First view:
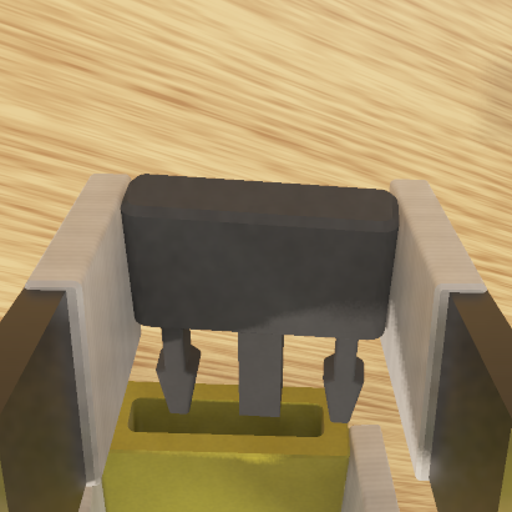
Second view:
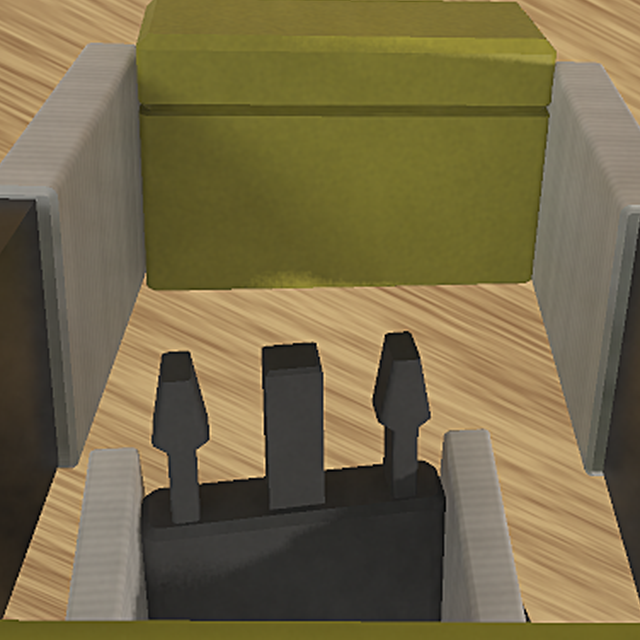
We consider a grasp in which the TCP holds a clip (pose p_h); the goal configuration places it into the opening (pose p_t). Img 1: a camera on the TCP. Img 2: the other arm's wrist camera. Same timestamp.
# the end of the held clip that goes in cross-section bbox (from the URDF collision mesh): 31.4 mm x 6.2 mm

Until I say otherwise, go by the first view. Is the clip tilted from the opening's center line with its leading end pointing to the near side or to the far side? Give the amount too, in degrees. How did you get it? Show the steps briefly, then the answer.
Leading end at [261, 403]
30 mm back along its center line: [262, 254]
If it were straight, that would be at [269, 251]
The difference has a component of 2.6 px to the near side
At about 4.43 px/mm, that's 2.6 / 4.43 = 0.6 mm
Its rear end leans asin(0.6 / 30) = 1° that way, so its leading end points to the far side
=> 1° to the far side

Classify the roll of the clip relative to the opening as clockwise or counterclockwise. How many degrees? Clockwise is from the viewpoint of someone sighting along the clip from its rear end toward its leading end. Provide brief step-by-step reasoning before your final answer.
Across its leading end, its midline runs from [172, 398] to [349, 408]
Matched to the opening, that would run from [171, 402] to [349, 404]
So it's rolled about 4° clockwise
=> 4° clockwise

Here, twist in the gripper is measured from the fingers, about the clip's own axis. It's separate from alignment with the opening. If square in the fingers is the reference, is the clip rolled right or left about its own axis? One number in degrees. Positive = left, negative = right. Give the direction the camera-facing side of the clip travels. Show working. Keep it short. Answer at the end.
Across its leading end, its midline runs from [172, 398] to [349, 408]
Square in the fingers, that would run from [171, 403] to [349, 402]
So it's rolled about 5° left
=> 5

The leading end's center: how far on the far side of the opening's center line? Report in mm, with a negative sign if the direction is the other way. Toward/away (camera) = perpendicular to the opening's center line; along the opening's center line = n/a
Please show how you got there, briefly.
The first view: leading end at [261, 403], opening at [227, 417]
The second view: leading end at [291, 355], opening at [339, 253]
Let g be the gap along the axis, d the offset away from the first view's camera, and s the offset to the right in the first view
s ≈ 5.4 mm
In the first view it looks 2.2 mm out along the axis: 0.67 g + 0.74 d - 0.02 s = 2.2
In the second view it looks 11.5 mm out along the axis: 0.88 g - 0.46 d + 0.03 s = 11.5
Solving: g = 9.9 mm, d = -5.8 mm
=> -5.8

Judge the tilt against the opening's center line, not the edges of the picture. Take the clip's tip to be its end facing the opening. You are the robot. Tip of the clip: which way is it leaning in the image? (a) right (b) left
a

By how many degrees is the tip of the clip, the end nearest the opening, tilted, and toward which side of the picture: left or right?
2° to the right

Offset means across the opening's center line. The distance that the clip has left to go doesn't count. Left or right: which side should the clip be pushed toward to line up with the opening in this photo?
left

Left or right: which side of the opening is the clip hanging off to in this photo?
right

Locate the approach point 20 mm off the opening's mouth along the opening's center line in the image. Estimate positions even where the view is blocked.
[229, 330]

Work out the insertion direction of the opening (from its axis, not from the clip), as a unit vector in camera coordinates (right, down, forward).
[-0.10, 0.77, 0.63]

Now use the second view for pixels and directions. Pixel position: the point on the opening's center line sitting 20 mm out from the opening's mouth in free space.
[334, 401]

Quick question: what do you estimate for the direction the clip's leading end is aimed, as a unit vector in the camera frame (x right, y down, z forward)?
[0.02, -0.92, -0.39]

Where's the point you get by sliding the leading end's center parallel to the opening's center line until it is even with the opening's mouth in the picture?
[292, 278]

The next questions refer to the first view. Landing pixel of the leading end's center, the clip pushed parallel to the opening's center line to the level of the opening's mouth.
[259, 443]

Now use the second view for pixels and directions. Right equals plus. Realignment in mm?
5.1 mm
